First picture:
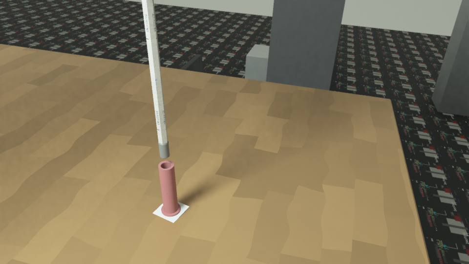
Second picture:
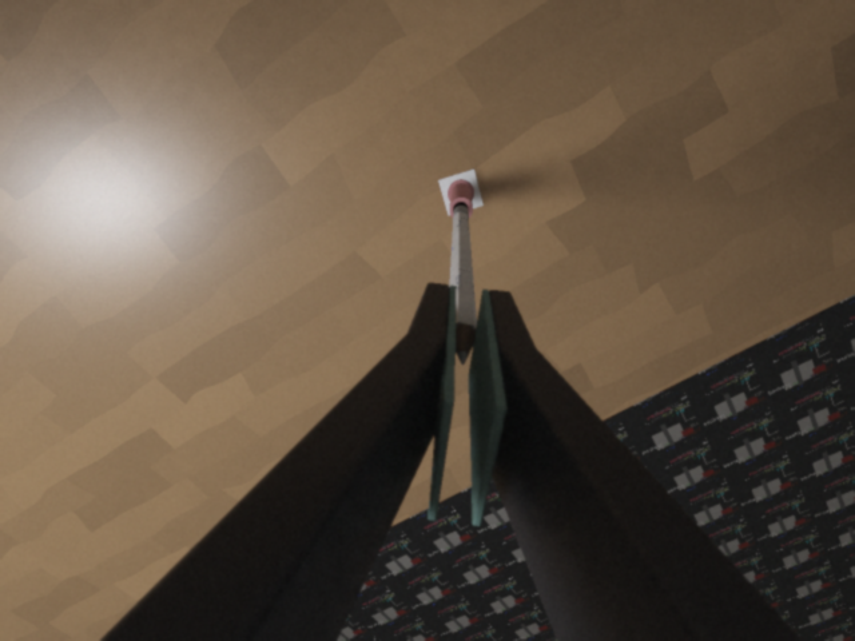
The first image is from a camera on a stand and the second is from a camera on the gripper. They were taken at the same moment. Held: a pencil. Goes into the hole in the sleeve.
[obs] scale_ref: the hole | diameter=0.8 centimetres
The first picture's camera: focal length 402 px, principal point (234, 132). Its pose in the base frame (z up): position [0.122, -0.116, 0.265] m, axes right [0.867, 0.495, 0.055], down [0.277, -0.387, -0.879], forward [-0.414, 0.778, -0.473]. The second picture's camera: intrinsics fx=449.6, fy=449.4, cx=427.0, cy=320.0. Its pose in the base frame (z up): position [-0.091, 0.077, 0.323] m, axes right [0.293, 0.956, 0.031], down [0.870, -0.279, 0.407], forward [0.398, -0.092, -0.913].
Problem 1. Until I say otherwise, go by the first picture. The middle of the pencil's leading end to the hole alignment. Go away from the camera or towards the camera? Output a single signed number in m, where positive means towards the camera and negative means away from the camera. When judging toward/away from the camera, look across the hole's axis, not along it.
0.0001
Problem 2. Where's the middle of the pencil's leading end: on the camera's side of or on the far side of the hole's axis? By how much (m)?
Far side, 0.0001 m
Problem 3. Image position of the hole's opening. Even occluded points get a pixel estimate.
(166, 165)
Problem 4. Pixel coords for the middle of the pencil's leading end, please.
(165, 156)
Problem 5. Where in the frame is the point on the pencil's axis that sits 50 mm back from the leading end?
(158, 98)
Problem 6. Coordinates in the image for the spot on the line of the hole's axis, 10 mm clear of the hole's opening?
(165, 154)
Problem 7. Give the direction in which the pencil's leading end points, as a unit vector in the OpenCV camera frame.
[-0.01, 0.84, 0.55]
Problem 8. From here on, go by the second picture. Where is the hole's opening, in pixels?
(461, 209)
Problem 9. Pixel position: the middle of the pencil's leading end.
(461, 212)
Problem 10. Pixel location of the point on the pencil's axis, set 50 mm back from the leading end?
(461, 240)
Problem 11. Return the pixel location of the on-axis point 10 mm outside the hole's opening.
(461, 213)
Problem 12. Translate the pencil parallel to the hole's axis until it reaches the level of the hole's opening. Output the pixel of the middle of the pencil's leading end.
(461, 209)
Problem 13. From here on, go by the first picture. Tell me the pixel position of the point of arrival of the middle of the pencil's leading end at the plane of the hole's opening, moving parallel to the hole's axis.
(165, 165)
